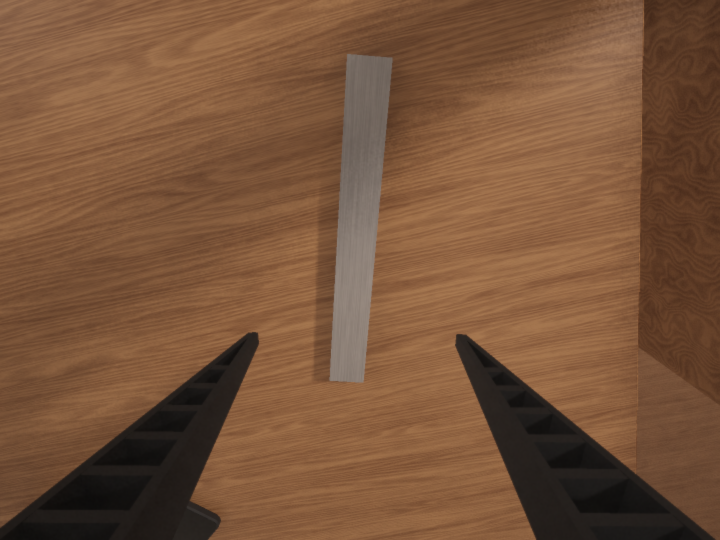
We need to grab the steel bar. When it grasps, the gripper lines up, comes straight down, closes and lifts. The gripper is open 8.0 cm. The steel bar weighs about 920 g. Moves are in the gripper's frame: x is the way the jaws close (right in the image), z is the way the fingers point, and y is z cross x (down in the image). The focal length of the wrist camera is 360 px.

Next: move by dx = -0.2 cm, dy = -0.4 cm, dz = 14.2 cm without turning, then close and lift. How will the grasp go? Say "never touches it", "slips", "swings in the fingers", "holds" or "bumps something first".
holds

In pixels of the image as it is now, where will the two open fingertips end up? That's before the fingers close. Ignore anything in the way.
[304, 242] and [407, 243]
